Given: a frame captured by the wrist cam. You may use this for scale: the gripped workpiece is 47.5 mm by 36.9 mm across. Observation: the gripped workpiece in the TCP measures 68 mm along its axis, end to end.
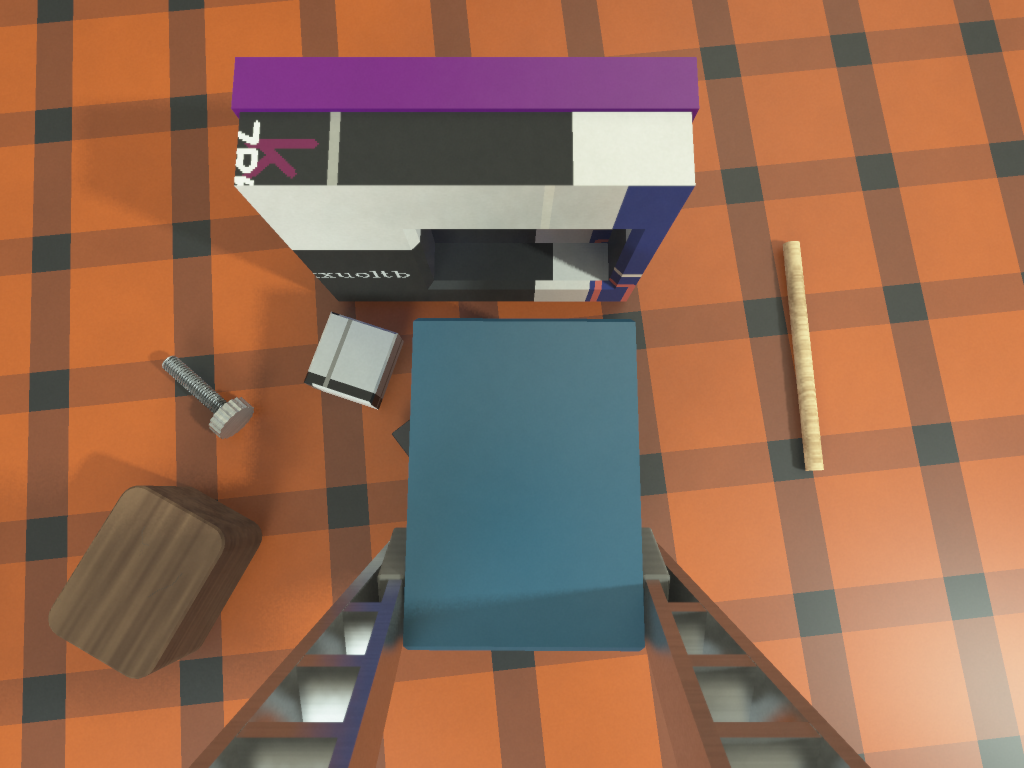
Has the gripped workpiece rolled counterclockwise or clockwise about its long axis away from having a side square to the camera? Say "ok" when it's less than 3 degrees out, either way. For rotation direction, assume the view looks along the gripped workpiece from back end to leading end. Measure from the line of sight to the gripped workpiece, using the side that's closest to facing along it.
ok
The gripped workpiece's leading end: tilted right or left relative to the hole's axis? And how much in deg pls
Right, 0.3 degrees
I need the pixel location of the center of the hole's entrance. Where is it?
(522, 263)
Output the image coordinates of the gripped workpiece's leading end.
(522, 338)
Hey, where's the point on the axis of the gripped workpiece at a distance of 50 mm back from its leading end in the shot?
(522, 550)
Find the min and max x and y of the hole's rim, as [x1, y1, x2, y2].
[413, 232, 634, 287]
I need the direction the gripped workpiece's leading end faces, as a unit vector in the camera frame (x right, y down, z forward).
[0.00, -0.99, 0.17]
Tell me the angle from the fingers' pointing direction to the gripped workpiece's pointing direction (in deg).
61.9 degrees
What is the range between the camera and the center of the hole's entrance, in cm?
16.2 cm
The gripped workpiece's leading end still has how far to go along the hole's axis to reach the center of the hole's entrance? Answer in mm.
18.9 mm
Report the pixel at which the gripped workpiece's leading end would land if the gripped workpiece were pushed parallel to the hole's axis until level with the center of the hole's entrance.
(522, 263)
